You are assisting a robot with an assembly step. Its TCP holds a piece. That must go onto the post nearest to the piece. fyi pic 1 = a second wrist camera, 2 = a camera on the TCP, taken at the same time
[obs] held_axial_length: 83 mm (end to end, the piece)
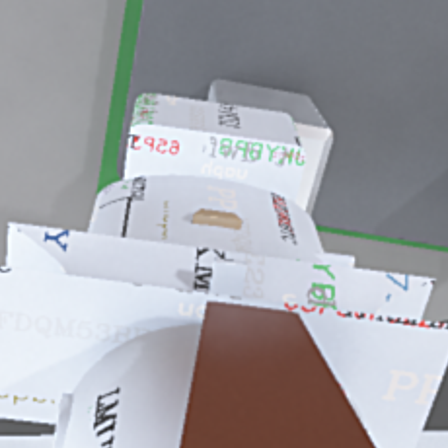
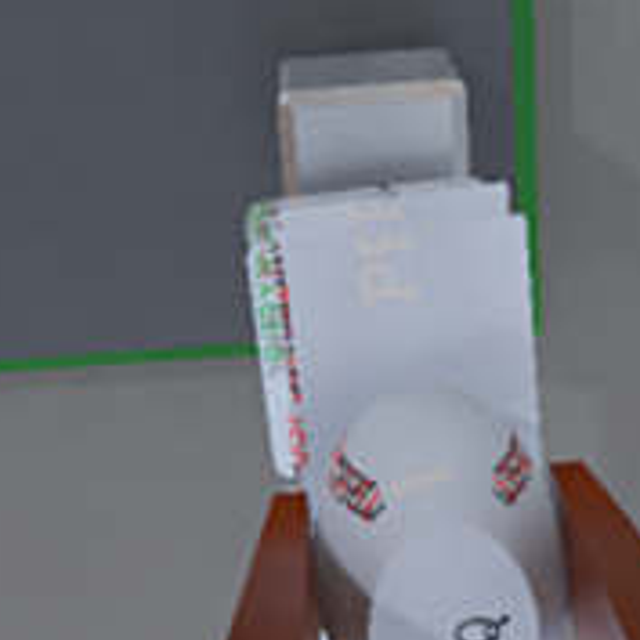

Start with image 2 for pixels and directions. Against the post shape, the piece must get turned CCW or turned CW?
CW
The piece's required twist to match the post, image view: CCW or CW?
CW
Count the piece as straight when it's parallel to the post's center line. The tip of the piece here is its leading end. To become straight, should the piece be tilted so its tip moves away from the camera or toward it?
It should be tilted so its tip moves away from the camera.
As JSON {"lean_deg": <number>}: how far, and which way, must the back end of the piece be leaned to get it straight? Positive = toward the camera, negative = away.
{"lean_deg": 2}
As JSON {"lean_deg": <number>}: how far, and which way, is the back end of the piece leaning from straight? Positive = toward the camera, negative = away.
{"lean_deg": -2}
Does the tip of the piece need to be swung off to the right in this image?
Yes.
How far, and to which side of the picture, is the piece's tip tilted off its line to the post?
2° to the left
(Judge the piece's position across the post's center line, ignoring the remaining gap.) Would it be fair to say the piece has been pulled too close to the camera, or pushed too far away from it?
pushed
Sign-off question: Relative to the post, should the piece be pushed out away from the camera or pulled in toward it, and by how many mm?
In toward the camera, 13.1 mm
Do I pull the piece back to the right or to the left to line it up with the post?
right
